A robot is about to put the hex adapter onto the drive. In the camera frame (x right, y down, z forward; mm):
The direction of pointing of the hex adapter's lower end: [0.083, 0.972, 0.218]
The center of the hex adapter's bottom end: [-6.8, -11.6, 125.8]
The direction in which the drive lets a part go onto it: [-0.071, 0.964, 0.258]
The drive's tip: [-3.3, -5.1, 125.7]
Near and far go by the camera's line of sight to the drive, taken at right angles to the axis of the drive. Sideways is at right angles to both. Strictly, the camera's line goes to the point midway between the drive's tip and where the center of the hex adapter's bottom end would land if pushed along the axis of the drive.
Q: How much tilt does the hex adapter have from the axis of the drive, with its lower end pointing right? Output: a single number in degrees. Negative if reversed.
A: 9
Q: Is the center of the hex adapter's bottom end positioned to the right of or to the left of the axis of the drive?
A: left
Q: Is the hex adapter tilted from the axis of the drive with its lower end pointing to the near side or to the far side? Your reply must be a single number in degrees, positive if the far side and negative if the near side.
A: -3
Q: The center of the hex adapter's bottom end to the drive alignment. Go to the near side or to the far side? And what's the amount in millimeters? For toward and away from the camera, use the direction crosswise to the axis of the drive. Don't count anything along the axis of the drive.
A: near side, 2 mm
